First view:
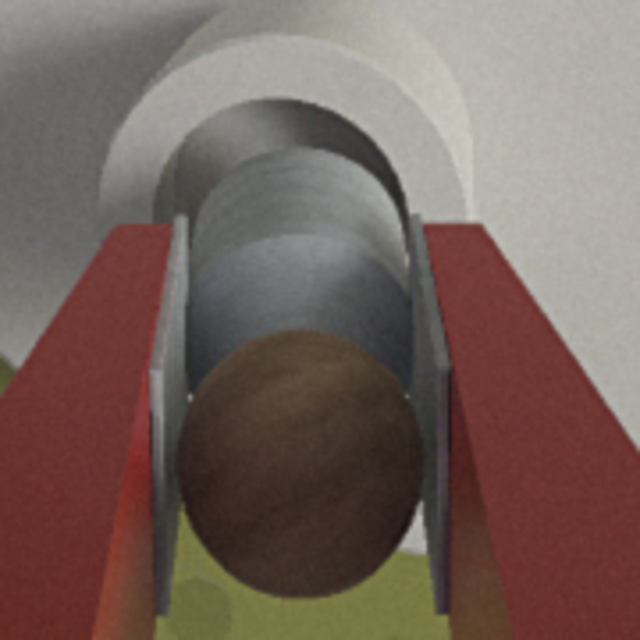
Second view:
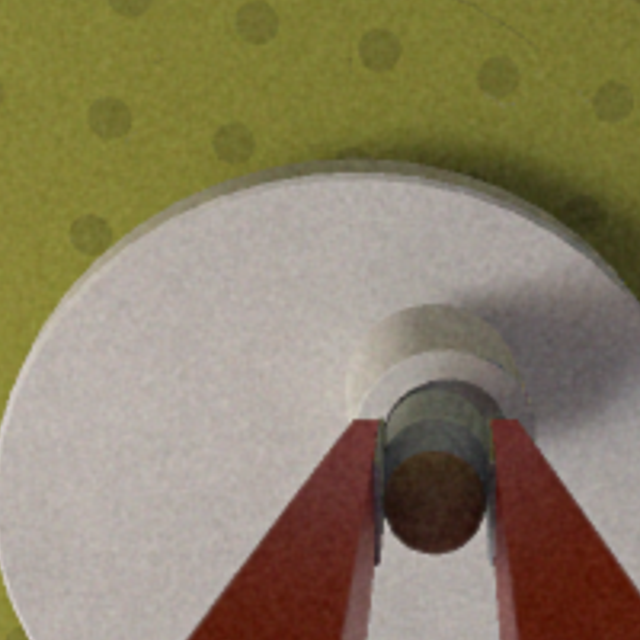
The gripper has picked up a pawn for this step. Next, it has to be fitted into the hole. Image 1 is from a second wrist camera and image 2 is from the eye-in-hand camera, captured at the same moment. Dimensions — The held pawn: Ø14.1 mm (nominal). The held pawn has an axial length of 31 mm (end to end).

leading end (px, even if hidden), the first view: (298, 243)
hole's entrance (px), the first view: (279, 226)
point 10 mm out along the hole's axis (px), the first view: (259, 280)
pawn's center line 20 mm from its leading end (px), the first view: (299, 412)
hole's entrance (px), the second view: (444, 437)
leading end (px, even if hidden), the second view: (435, 436)
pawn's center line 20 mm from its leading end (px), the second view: (434, 489)
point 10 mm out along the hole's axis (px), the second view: (453, 469)
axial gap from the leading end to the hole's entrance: 0.001 m
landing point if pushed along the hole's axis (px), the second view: (434, 432)
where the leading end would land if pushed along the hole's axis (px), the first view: (300, 237)

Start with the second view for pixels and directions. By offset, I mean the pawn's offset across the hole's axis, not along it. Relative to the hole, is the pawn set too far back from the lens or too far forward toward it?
Too far forward toward the lens, 1 mm.

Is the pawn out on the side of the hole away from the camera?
No

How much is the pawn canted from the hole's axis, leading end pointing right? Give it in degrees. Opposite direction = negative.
4.9

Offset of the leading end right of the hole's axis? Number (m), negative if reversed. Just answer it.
-0.001

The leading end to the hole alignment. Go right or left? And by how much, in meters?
0.001 m right

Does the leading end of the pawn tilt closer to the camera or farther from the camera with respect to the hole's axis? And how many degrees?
8.0° farther

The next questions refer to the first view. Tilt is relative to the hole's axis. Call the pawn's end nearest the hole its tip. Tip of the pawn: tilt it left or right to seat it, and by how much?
Right by 8.4°

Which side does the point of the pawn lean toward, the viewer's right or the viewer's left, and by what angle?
The viewer's left, 8.4°
